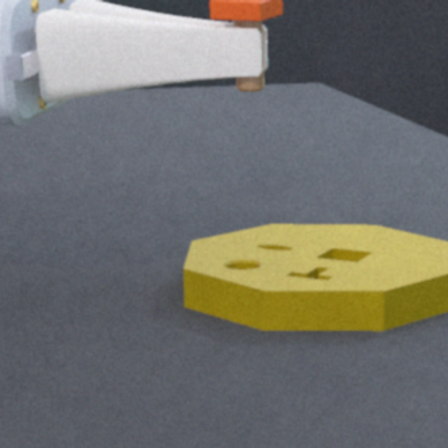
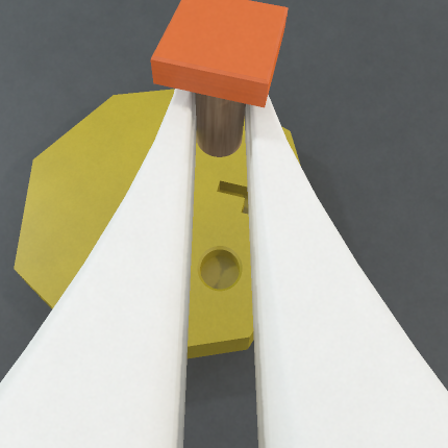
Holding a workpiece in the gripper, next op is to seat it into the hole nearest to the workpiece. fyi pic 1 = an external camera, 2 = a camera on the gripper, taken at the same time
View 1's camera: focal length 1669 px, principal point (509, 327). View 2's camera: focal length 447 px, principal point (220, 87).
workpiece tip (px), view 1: (250, 90)
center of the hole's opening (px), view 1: (242, 264)
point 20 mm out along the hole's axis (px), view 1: (242, 214)
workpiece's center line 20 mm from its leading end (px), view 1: (248, 36)
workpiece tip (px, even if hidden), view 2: (219, 140)
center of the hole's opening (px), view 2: (219, 267)
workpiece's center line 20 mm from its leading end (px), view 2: (221, 83)
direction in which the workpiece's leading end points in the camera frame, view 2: [-0.03, 0.66, 0.75]
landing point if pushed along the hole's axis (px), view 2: (219, 257)
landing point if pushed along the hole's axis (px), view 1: (252, 265)

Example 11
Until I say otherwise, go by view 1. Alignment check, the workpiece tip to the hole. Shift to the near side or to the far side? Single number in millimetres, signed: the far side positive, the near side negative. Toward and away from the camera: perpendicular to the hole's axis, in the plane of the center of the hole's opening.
0.6

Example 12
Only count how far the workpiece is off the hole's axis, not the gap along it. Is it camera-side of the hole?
Yes.

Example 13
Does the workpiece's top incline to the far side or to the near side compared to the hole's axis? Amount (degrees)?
1 degree to the near side

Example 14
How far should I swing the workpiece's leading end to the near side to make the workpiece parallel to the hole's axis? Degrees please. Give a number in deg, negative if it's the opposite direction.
1

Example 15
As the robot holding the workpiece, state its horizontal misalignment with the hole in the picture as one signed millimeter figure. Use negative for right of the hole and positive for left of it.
-3.6 mm

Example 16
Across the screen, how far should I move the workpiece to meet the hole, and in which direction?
3.6 mm to the left

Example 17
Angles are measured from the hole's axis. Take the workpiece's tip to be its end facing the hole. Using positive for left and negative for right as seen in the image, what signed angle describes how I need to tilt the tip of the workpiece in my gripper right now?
2°

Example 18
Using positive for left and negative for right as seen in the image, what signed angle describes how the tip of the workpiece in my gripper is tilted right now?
-2°

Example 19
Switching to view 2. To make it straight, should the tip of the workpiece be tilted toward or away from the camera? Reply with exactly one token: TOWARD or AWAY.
TOWARD

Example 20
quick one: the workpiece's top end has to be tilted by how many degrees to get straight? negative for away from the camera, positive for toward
-2°
